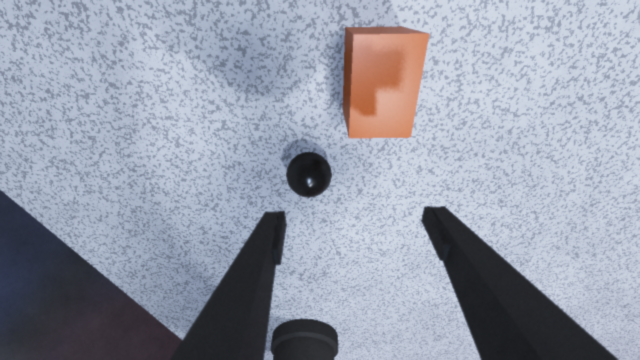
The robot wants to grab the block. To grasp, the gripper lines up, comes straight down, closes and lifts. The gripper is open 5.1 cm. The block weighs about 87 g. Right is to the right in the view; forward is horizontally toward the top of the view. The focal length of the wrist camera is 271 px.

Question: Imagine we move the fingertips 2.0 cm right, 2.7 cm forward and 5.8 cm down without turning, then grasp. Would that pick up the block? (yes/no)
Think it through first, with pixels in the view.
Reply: Open fingertips: (334, 100) and (437, 96)
Their height above the table: 5.9 cm
Way in: clear.
Between the pads: nothing. They close 0.7 cm short of it.
Answer: no
